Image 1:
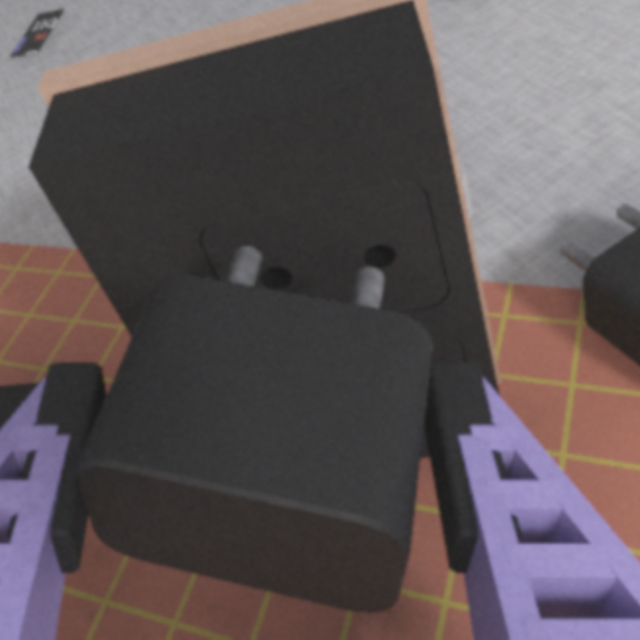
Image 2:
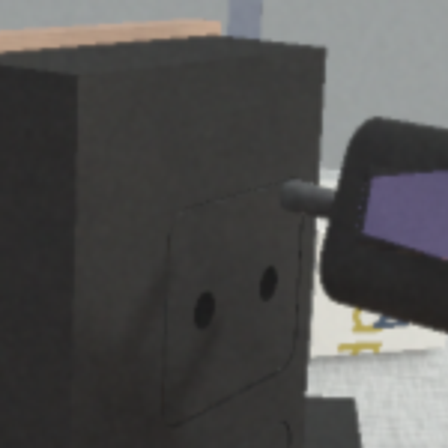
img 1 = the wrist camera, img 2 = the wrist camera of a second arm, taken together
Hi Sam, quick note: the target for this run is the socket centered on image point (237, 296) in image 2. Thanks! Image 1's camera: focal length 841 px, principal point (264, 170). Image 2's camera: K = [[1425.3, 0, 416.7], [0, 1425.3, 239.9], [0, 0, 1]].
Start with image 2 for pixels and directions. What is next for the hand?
Swing the gripped plug's rear end 4° toward the top of the picture and 14° away from the viewer, pivoting on its tip. Twist it 17° anticlockwise, as seen from its rear end. Move the gripped plug 1.55 cm toward the bottom of the picture and 0.40 cm away from the viewer. Then push it straight in.
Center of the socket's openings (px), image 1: (327, 267)
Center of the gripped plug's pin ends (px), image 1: (309, 263)
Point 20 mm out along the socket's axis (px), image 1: (335, 356)
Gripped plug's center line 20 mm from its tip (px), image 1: (281, 372)
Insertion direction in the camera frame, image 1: [0.00, -0.63, 0.78]
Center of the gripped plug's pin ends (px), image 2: (328, 206)
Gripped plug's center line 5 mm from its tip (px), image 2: (355, 212)
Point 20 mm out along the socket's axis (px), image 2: (356, 319)
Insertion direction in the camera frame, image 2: [-0.92, -0.15, 0.37]
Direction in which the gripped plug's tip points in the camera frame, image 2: [-0.79, -0.19, 0.58]
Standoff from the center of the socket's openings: 1.43 cm
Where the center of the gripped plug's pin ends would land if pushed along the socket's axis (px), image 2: (243, 192)
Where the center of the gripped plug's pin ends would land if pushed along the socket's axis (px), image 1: (305, 202)
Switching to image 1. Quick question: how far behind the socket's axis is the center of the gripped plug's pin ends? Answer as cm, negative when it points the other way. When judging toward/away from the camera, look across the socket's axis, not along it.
-1.57
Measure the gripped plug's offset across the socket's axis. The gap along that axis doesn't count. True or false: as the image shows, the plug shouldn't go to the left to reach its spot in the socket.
True
